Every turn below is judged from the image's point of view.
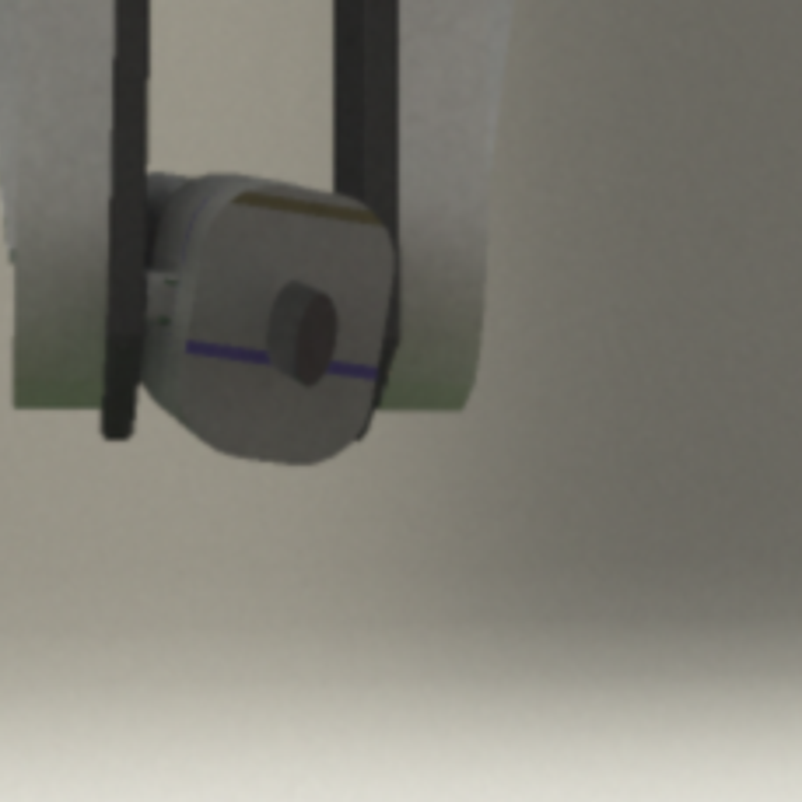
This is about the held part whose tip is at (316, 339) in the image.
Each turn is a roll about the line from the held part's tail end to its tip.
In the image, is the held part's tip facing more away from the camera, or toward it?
toward

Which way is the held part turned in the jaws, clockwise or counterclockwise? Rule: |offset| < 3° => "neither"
clockwise

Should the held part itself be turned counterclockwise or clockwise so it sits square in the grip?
counterclockwise
